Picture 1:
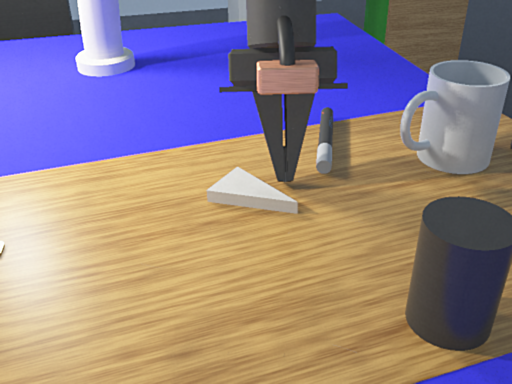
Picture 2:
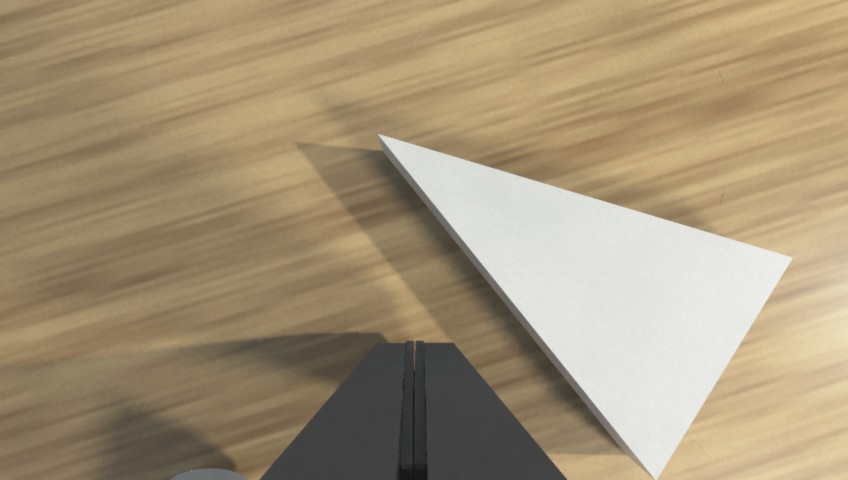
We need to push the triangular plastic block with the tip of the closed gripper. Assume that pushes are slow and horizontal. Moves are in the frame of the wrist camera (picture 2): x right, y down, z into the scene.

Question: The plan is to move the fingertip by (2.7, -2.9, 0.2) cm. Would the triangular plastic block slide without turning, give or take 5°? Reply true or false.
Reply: false
